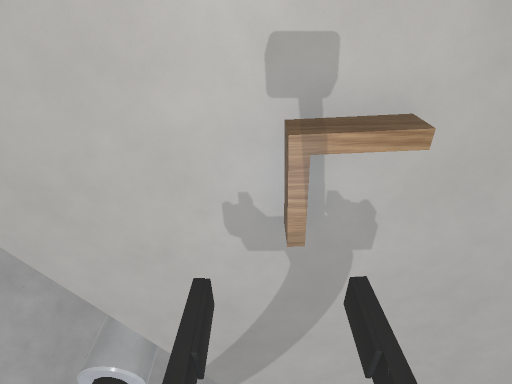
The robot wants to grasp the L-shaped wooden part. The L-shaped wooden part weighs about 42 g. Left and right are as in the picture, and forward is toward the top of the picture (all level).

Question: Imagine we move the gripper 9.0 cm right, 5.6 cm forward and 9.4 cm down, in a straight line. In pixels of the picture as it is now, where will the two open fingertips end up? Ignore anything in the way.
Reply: [366, 110] and [463, 108]

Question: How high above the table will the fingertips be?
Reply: 1.6 cm

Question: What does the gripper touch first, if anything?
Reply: The L-shaped wooden part

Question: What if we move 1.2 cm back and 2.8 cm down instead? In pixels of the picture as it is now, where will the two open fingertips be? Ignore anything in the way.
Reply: [221, 264] and [329, 262]

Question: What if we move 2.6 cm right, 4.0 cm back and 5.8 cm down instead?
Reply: [264, 260] and [350, 259]

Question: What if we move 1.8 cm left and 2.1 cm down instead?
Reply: [183, 257] and [300, 256]

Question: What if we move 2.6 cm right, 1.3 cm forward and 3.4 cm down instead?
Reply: [266, 223] and [381, 221]
